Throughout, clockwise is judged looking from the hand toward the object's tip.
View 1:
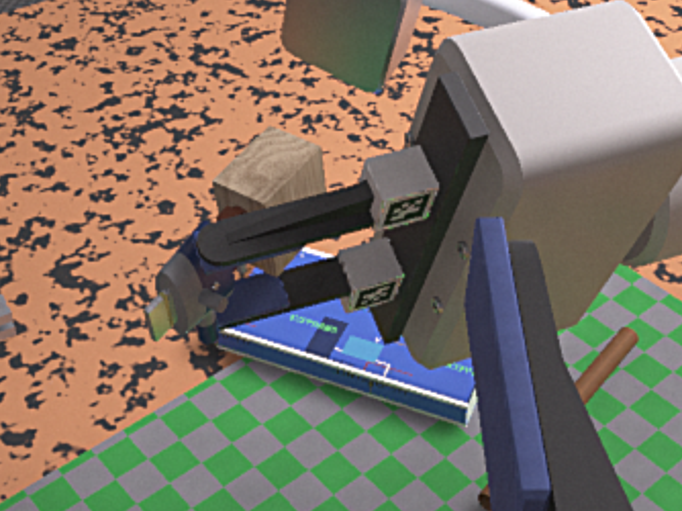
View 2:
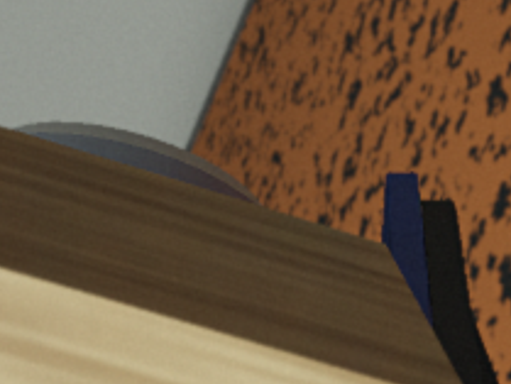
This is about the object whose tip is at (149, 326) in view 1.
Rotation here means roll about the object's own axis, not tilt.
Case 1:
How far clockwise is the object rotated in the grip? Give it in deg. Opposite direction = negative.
18

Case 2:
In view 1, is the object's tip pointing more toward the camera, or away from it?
toward

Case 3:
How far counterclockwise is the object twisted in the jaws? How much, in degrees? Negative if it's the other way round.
-18
